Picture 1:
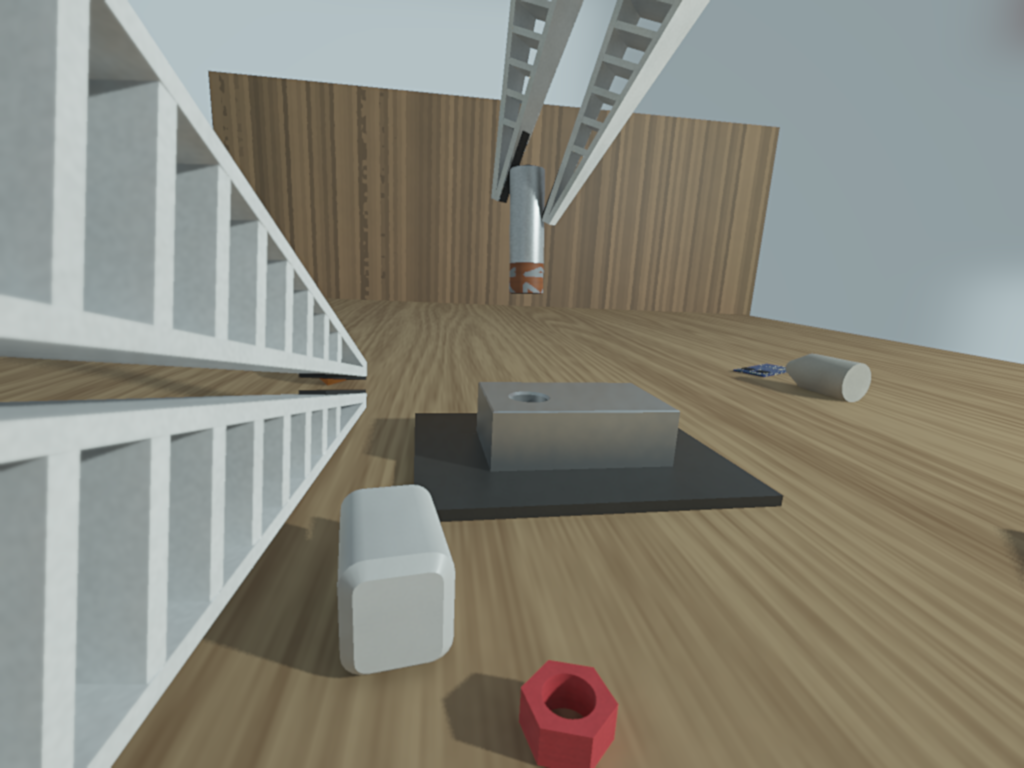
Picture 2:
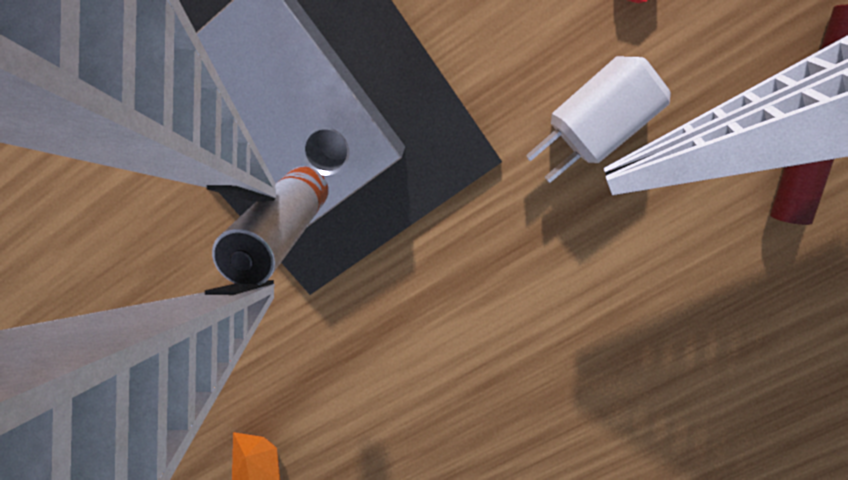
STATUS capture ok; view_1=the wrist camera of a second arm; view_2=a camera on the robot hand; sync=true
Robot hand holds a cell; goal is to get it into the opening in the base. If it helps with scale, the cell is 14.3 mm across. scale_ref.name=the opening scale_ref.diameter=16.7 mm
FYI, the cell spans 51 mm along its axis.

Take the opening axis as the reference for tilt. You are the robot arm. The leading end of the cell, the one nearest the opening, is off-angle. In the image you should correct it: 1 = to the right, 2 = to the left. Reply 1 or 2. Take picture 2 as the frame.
2
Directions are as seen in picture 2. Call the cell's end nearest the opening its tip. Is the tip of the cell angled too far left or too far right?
Too far right
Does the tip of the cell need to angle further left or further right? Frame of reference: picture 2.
Further left
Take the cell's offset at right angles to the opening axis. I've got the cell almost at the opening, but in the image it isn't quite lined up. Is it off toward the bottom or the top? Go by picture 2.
bottom
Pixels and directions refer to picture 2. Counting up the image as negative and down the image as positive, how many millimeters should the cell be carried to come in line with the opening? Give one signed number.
-3.0 mm
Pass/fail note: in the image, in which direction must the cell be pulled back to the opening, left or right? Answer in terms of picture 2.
Left
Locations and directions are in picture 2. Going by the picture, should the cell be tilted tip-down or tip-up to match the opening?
tip-down
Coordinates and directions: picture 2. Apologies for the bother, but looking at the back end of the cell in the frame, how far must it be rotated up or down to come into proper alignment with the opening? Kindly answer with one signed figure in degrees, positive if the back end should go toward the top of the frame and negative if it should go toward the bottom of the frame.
+4°
